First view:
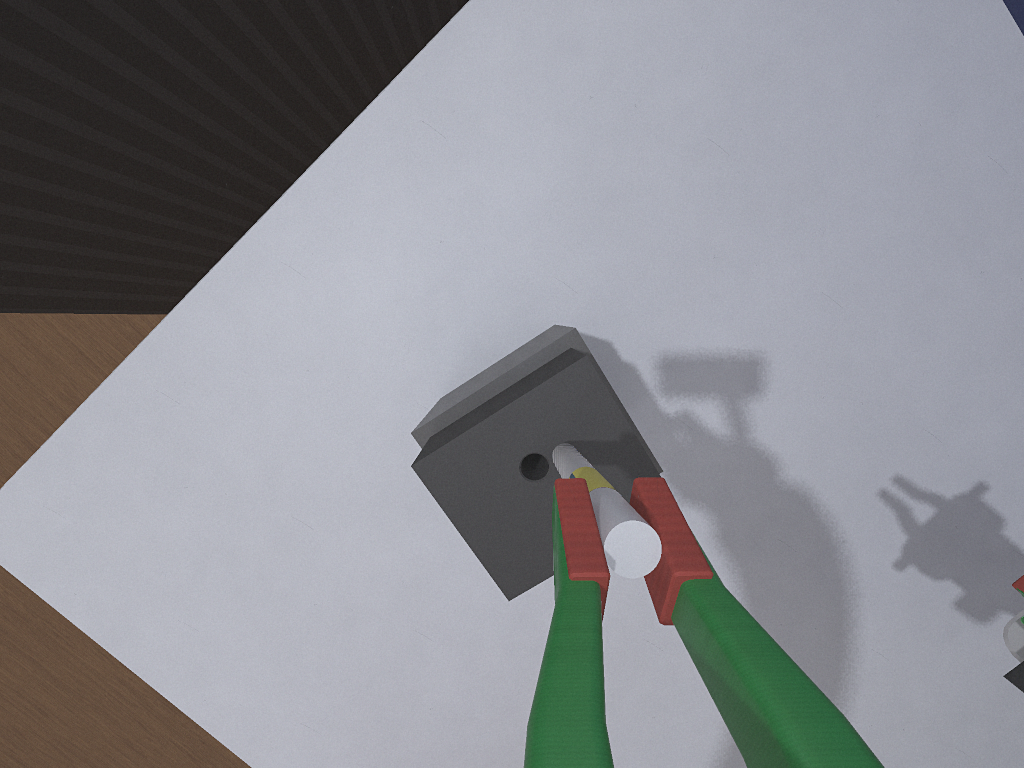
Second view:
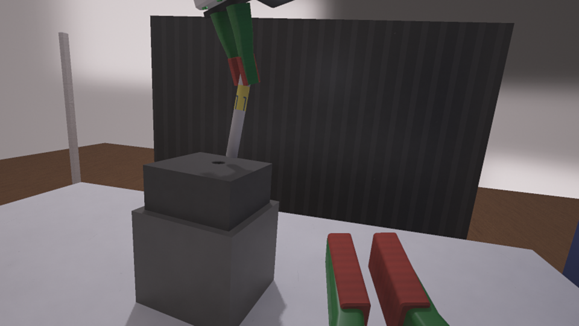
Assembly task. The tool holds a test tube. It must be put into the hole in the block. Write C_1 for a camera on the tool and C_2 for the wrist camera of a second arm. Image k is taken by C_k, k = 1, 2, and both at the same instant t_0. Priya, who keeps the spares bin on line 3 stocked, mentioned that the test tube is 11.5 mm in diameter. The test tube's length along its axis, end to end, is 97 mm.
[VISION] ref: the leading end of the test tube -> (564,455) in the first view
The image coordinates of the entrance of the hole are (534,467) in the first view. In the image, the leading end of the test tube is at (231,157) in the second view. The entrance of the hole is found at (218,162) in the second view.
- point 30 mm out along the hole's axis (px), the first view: (539,496)
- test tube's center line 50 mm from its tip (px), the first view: (586,486)
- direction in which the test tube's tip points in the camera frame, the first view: [-0.01, -0.01, 1.00]
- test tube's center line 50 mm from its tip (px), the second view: (240,108)
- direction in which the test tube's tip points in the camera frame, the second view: [-0.20, 0.97, 0.12]
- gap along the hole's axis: 0.0079 m
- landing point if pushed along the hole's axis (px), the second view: (231,164)
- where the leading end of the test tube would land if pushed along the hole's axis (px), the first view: (562,449)
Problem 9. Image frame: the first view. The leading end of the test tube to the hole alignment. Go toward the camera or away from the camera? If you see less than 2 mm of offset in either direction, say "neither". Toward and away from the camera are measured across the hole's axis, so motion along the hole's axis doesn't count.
away
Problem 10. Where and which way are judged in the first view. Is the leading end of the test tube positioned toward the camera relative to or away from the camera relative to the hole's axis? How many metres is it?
toward, 0.0048 m
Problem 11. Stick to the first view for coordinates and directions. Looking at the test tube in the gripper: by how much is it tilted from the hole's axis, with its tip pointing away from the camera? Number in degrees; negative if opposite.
9
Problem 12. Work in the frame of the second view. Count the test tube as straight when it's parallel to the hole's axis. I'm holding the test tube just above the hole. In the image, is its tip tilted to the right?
No
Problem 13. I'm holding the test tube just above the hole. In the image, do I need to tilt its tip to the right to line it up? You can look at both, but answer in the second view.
Yes
